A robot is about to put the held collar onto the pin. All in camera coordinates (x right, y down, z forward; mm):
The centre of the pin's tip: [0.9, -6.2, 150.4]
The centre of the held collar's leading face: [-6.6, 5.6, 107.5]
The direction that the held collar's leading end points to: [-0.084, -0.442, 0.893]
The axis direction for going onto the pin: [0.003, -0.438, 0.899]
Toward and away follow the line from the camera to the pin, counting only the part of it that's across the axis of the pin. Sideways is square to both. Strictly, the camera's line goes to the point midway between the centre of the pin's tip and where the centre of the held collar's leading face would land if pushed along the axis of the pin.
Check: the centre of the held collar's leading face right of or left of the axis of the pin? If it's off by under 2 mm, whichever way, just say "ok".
left
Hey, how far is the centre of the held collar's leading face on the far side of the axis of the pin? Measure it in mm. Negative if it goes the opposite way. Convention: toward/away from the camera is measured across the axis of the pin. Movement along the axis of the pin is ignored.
-7.7
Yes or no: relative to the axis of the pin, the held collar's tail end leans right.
yes
